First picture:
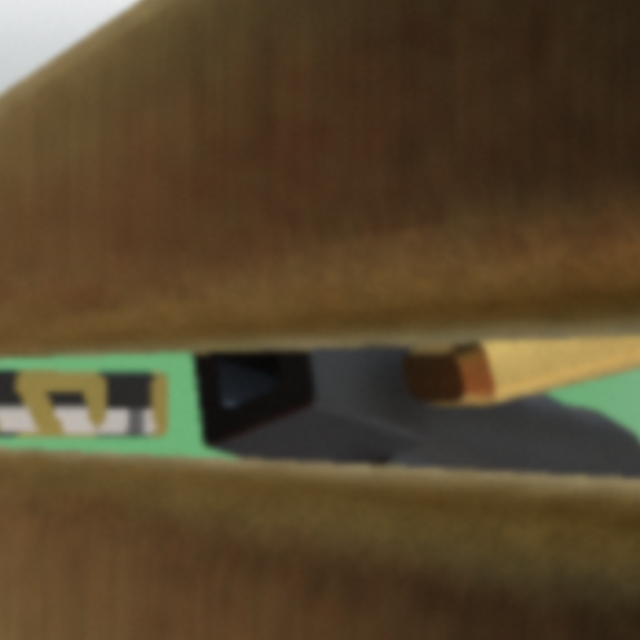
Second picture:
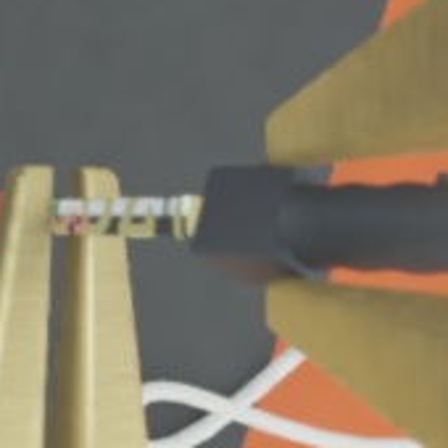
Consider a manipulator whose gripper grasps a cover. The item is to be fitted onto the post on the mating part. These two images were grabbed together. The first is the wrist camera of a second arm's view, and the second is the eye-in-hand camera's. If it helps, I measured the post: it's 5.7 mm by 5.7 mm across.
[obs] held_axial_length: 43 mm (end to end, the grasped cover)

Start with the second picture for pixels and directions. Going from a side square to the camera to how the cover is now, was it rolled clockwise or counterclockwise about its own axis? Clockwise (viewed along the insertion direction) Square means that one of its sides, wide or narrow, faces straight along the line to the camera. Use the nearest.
Clockwise
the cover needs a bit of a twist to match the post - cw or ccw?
ccw
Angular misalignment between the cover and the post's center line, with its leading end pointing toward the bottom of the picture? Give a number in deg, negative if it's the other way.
0
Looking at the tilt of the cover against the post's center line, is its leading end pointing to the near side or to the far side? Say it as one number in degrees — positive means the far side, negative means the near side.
-14
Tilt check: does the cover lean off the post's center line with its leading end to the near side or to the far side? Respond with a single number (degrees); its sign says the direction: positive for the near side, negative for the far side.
+14
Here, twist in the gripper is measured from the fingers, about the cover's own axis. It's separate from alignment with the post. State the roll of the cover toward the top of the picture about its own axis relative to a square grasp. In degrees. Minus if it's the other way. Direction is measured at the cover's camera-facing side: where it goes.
+22
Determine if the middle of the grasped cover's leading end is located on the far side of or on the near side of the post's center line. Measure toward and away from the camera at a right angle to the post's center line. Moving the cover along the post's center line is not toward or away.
Near side
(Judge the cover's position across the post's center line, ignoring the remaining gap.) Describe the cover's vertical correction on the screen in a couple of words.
Move it up
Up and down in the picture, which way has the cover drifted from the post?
Down
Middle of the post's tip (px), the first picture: (143, 404)
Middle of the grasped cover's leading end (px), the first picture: (248, 367)
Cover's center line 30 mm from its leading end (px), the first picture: (498, 448)
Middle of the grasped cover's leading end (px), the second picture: (224, 225)
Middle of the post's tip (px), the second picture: (197, 217)
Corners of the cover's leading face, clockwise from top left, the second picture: (208, 164), (261, 200), (240, 285), (185, 251)
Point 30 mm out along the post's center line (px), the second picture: (355, 217)
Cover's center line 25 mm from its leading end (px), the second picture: (402, 228)
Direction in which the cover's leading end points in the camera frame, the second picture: [-0.64, 0.01, 0.76]
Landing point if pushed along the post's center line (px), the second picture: (177, 225)
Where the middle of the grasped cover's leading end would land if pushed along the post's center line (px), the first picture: (152, 365)
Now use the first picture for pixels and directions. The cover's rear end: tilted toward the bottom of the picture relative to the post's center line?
Yes
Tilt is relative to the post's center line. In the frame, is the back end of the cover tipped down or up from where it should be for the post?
down
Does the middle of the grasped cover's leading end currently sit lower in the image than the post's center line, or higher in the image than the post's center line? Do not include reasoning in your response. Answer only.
Higher
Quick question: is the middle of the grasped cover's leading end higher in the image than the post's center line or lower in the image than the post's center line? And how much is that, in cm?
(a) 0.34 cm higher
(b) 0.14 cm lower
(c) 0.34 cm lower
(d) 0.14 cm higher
a
